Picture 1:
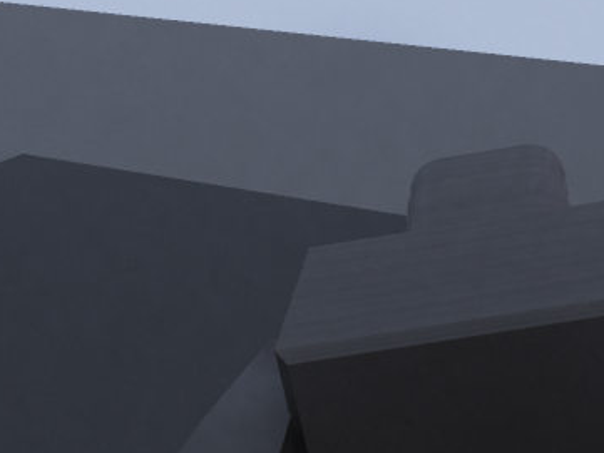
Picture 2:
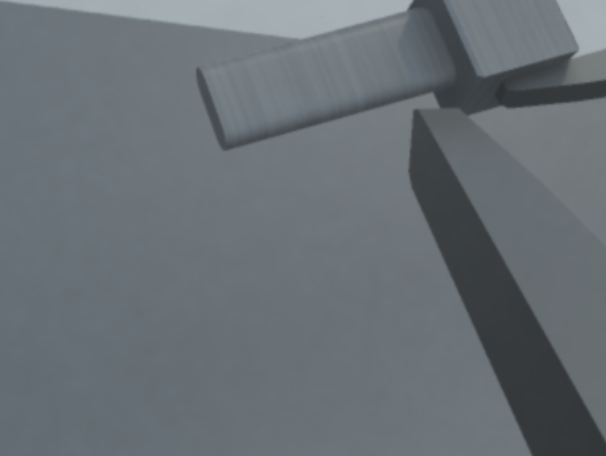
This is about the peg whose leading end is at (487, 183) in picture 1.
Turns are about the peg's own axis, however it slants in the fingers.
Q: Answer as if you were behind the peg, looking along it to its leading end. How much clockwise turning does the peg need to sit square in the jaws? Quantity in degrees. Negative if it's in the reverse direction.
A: +10
